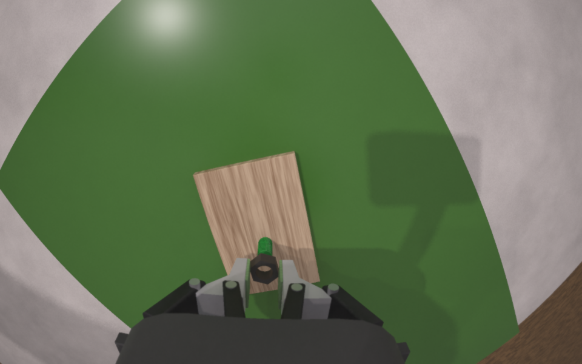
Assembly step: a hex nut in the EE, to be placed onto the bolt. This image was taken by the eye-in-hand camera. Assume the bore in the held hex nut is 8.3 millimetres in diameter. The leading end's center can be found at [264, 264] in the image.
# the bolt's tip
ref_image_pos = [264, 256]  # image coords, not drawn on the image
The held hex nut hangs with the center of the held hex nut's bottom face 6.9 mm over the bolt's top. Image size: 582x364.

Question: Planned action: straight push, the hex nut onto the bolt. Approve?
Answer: Yes. It's lined up and straight, so guide it straight on.
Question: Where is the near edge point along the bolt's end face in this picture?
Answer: [265, 250]
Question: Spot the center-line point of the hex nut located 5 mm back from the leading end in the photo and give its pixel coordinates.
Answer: [264, 270]
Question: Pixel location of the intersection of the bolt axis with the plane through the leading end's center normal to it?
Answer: [264, 264]
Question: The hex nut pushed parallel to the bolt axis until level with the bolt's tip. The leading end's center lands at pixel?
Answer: [264, 256]
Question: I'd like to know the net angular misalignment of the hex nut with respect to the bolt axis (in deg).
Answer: 0
